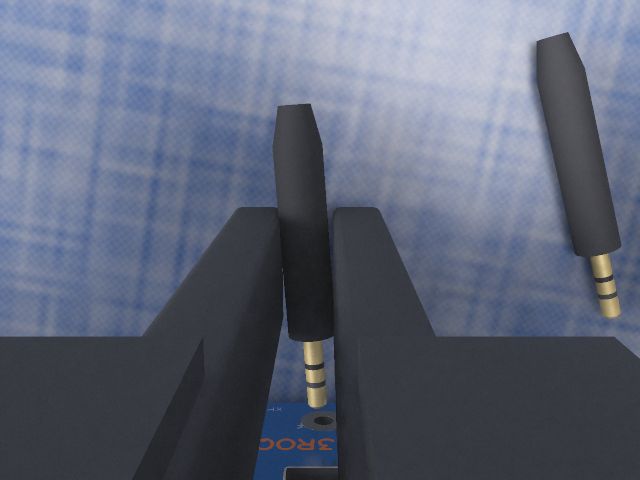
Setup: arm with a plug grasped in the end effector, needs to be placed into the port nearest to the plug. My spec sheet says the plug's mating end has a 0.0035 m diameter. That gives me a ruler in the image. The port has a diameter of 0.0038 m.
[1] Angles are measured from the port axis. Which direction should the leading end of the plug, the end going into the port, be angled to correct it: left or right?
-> left
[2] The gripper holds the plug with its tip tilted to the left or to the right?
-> The tip is tilted to the right.
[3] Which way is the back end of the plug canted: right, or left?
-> It's canted left.
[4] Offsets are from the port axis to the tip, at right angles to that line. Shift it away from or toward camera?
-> Away
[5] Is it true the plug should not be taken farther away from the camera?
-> No
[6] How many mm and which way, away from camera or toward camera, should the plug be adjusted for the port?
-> 4 mm away from the camera.
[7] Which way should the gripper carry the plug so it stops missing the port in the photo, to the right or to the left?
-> It should carry it to the right.
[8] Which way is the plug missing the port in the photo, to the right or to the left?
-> It's missing it to the left.
